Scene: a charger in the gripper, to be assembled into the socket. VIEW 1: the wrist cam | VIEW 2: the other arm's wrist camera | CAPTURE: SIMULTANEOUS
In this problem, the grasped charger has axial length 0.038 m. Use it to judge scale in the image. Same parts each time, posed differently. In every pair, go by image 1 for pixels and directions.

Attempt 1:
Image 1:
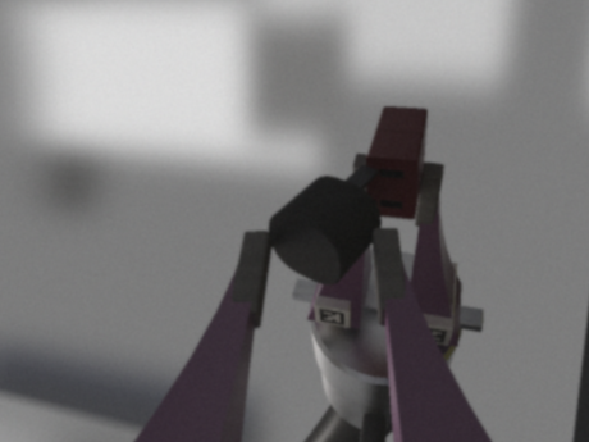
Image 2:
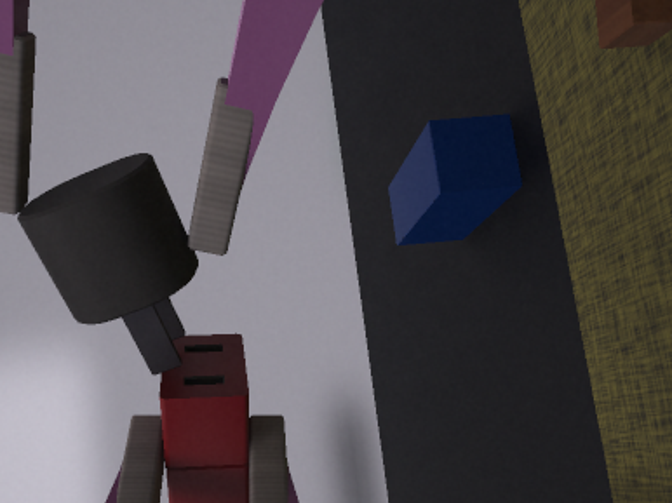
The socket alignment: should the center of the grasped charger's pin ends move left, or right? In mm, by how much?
7 mm right

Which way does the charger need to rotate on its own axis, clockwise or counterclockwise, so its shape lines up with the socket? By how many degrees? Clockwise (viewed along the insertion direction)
2° counterclockwise

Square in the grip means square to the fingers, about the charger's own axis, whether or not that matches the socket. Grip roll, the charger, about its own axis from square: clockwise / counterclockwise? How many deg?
1° clockwise

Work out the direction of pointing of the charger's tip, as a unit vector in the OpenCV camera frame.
[0.54, -0.53, 0.65]

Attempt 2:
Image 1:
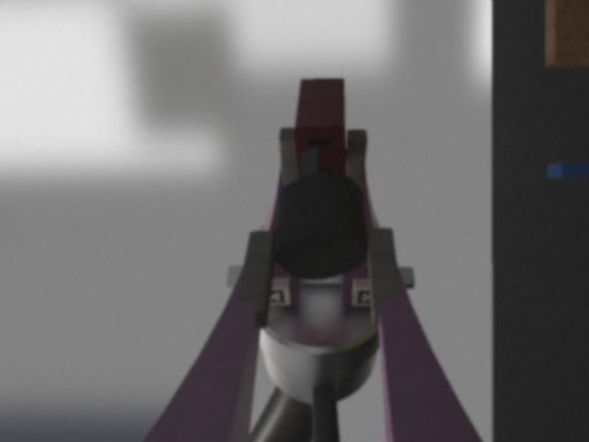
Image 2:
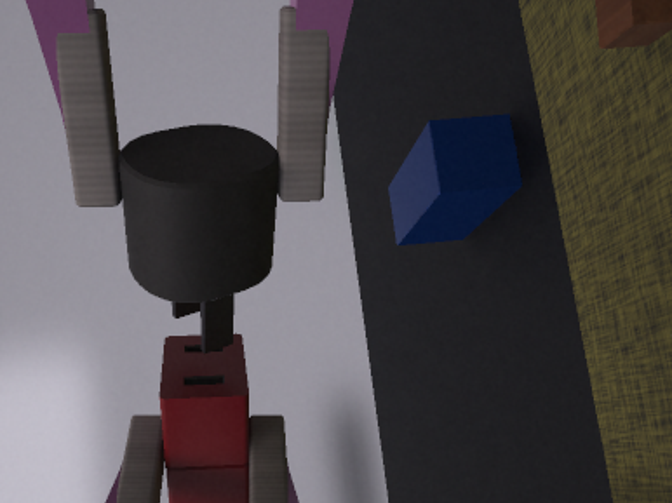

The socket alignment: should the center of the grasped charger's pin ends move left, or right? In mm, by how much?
0 mm

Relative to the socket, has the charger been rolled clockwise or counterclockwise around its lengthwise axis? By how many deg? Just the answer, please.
27° counterclockwise

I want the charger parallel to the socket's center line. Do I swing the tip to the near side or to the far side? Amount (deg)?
10° to the far side

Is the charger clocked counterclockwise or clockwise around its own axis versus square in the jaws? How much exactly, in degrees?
27° counterclockwise

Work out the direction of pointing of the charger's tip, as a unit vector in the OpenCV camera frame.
[-0.05, -0.78, 0.62]

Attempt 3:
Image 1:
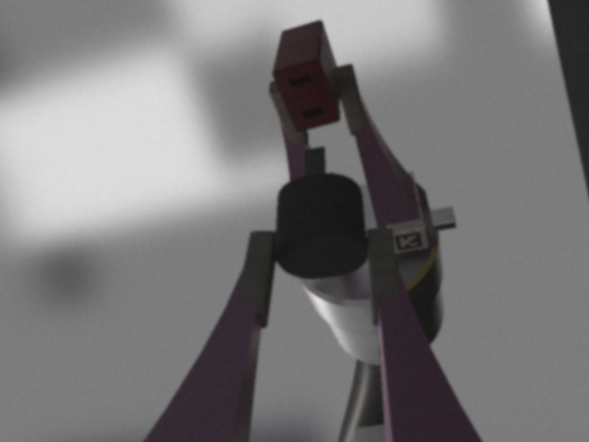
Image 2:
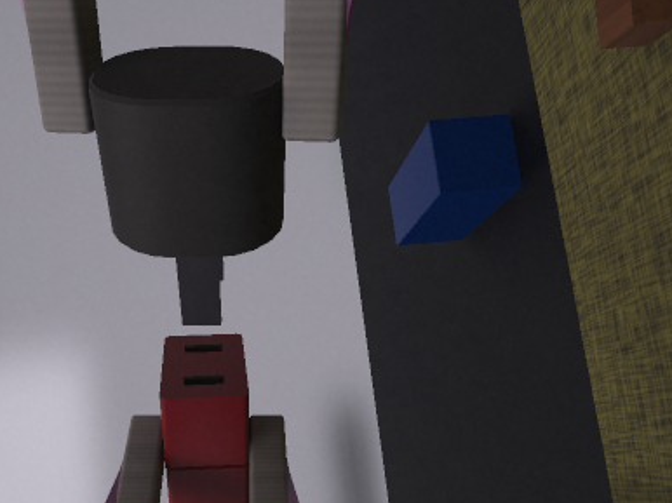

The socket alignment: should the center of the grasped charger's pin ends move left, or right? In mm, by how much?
6 mm left

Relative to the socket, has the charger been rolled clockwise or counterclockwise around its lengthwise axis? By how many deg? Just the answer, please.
4° clockwise

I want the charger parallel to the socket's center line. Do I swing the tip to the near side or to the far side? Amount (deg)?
10° to the far side

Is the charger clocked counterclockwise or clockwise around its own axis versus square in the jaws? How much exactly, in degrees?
11° counterclockwise

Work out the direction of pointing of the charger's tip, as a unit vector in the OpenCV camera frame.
[-0.05, -0.78, 0.62]

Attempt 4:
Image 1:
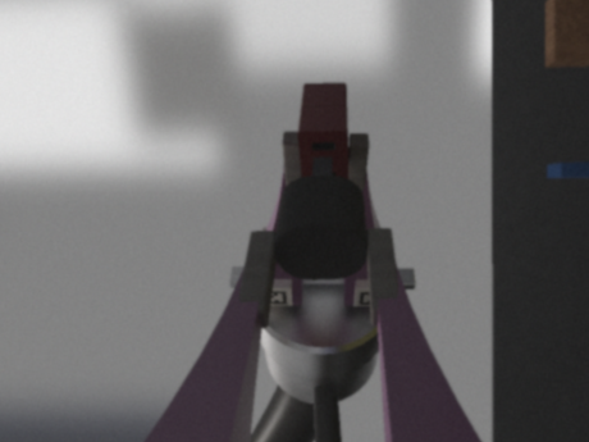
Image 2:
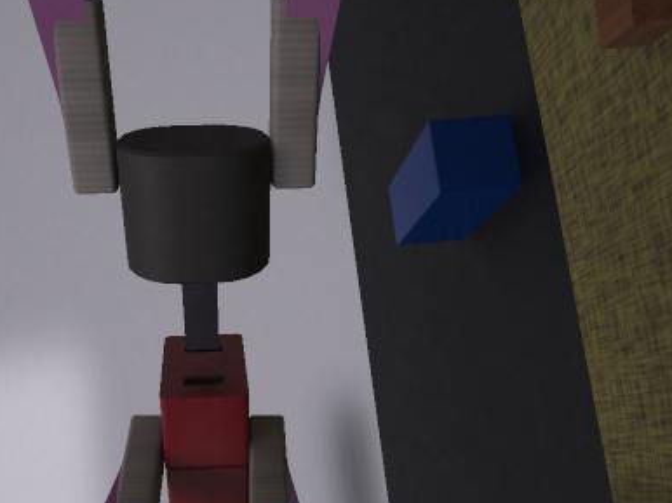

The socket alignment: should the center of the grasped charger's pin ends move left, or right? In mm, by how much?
0 mm

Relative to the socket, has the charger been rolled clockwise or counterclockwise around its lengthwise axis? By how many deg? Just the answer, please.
0°

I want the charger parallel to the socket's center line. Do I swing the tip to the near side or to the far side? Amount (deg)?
0°

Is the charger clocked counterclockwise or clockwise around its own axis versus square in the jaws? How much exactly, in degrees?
0°

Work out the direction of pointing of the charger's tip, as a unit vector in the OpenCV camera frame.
[-0.02, -0.66, 0.75]

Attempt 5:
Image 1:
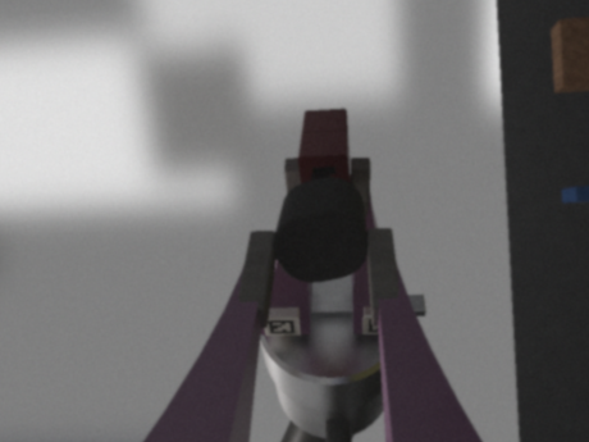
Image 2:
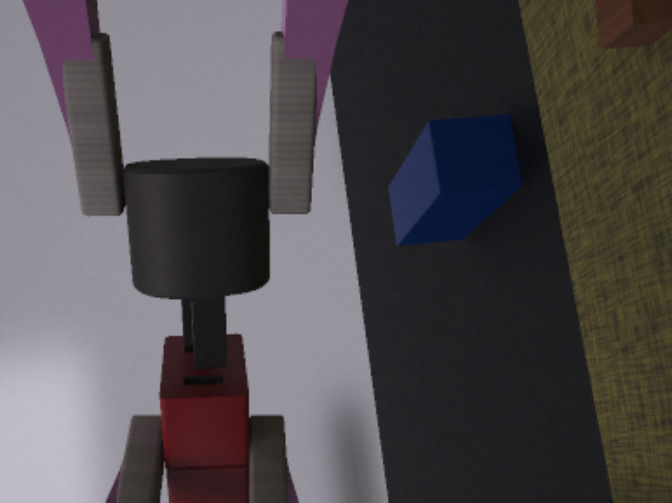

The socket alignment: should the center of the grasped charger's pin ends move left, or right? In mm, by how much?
0 mm

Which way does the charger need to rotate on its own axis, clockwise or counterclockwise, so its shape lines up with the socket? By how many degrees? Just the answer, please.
11° clockwise

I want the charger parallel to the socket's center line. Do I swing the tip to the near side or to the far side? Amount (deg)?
8° to the near side

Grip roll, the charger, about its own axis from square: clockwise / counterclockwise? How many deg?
13° counterclockwise

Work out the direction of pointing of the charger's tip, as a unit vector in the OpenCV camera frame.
[0.00, -0.49, 0.87]

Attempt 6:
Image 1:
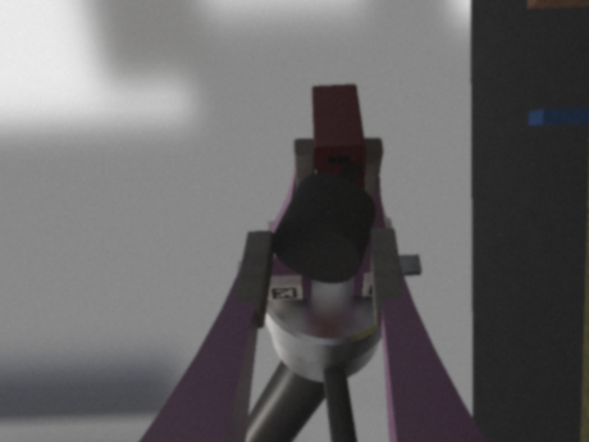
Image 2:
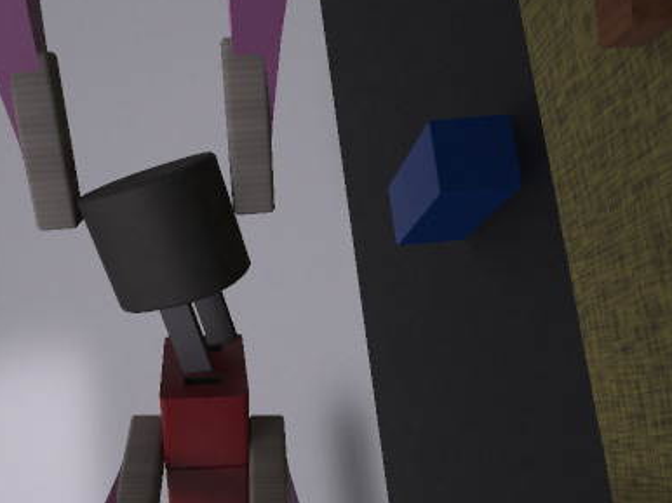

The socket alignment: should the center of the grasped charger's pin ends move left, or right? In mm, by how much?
2 mm left

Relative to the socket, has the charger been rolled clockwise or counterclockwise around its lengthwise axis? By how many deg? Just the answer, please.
24° clockwise

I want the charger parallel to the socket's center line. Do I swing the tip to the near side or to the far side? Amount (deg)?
9° to the near side

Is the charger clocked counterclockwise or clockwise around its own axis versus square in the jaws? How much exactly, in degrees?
25° clockwise

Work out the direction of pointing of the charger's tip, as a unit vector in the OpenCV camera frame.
[0.22, -0.62, 0.75]
